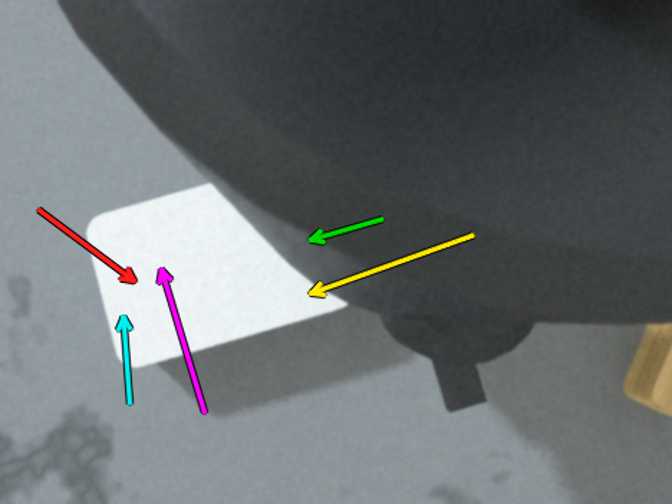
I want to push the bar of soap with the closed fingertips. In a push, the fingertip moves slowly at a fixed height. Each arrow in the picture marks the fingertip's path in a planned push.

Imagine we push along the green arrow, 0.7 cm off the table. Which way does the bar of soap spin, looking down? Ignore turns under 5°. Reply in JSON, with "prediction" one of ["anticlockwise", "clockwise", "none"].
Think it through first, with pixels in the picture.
The push goes from (382, 219) to (311, 239).
In the picture, it goes mostly left.
The center of mass is at (227, 264).
The push's line passes through the center of mass.
Pushing left, through the center of mass, slides it with almost no turn.
Answer: {"prediction": "none"}
